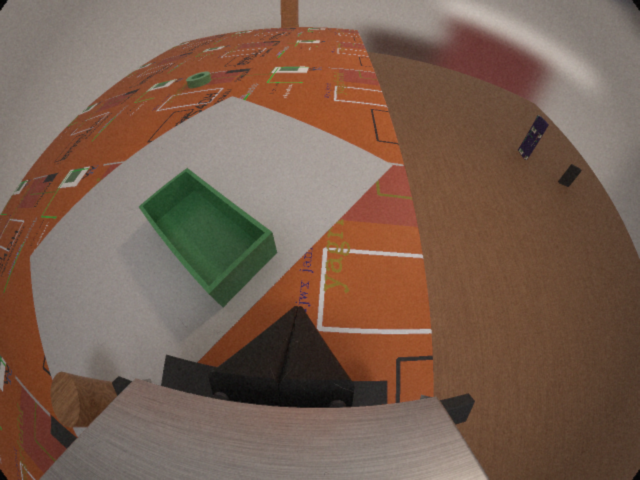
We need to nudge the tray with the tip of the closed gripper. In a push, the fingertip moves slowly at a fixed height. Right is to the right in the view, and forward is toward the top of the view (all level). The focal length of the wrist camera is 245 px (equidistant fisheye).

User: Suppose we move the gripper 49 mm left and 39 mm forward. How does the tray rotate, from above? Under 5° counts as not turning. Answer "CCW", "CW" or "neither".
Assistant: neither

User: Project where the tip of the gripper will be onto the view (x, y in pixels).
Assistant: (236, 261)
